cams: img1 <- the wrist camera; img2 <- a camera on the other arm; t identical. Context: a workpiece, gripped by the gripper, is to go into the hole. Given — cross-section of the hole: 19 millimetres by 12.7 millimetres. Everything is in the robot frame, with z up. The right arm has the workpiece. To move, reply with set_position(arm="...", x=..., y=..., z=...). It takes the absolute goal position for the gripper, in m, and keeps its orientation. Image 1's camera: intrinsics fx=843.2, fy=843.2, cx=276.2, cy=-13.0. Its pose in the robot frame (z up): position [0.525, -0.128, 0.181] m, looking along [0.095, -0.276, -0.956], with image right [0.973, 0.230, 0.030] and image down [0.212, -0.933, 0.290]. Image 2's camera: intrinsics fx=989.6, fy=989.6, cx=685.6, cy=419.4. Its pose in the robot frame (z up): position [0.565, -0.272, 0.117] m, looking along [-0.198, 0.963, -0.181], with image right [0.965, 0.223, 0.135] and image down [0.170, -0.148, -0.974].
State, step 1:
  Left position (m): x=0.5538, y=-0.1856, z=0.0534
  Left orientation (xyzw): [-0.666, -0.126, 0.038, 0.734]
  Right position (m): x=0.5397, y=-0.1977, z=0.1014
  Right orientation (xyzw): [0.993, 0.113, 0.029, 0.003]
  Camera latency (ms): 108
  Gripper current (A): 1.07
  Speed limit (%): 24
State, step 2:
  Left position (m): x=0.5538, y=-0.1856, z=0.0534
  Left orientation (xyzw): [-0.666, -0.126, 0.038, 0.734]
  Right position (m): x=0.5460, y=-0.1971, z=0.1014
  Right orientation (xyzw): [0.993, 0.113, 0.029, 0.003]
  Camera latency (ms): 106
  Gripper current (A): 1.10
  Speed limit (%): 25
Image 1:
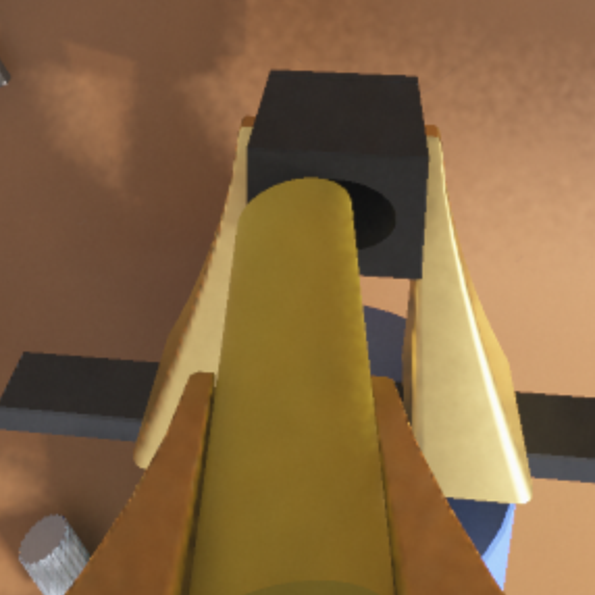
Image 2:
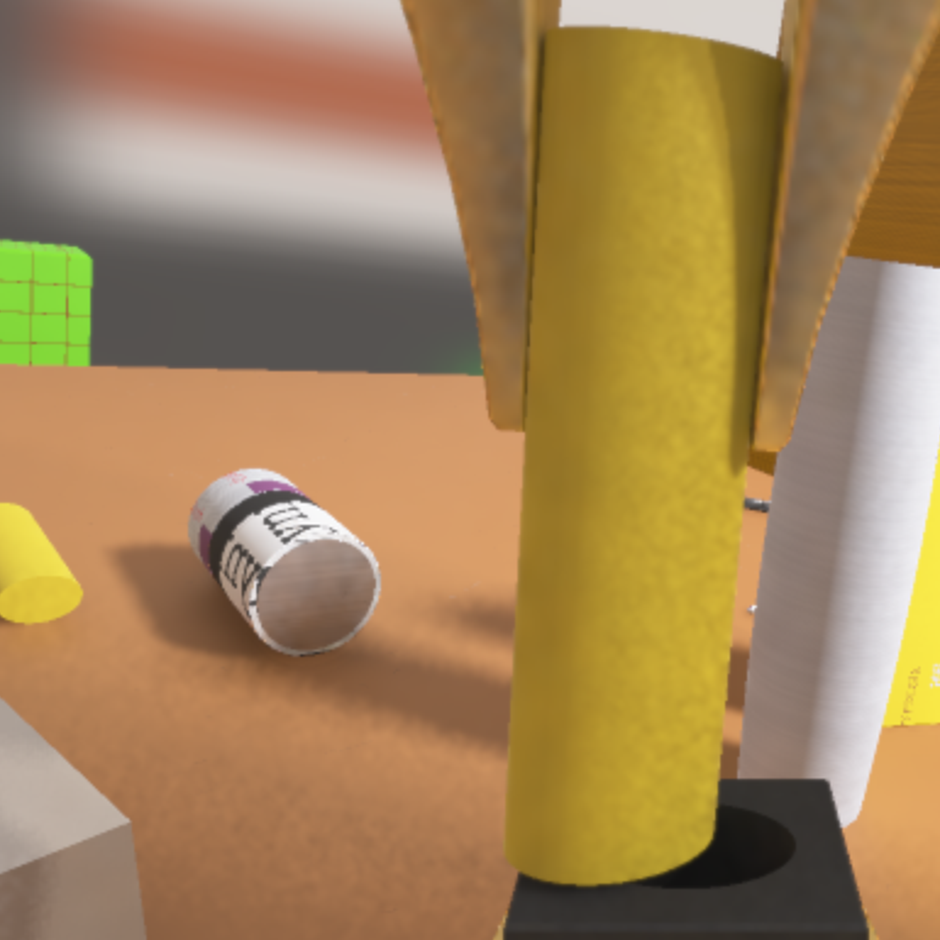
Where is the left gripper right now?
x=0.5538, y=-0.1856, z=0.0534
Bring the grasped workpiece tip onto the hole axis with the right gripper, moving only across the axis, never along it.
set_position(arm="right", x=0.5521, y=-0.1954, z=0.1023)
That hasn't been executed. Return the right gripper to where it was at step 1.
set_position(arm="right", x=0.5397, y=-0.1977, z=0.1014)
